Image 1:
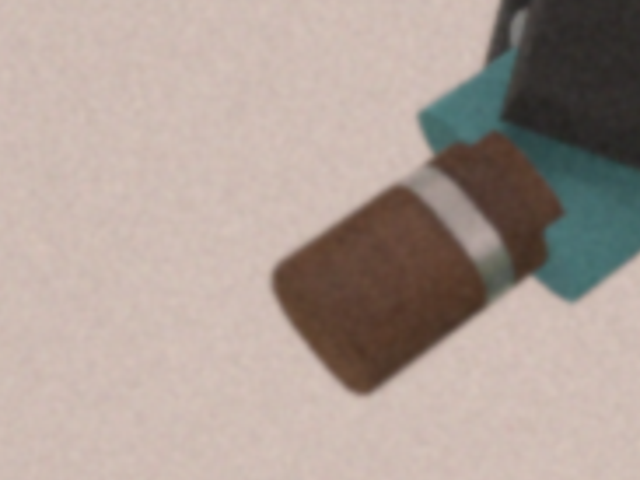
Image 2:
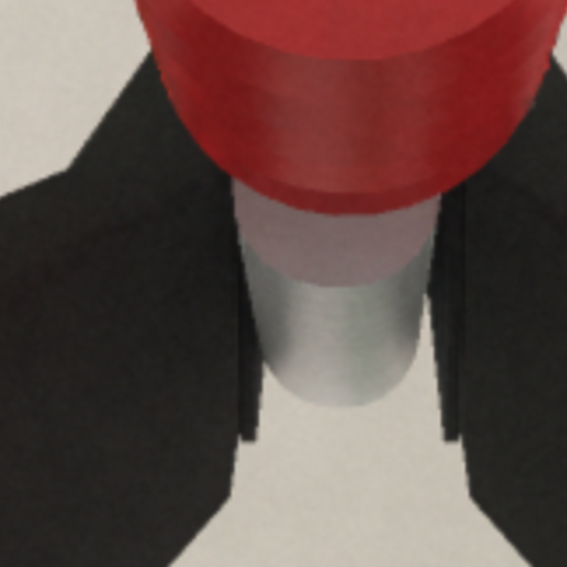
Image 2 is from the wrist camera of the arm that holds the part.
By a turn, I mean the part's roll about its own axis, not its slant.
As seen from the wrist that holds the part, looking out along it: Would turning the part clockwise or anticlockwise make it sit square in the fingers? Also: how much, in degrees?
Anticlockwise, 5°
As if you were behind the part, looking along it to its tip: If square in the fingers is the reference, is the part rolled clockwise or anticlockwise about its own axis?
Clockwise
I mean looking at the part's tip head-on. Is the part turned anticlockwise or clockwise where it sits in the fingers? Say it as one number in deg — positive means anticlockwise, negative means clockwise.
5
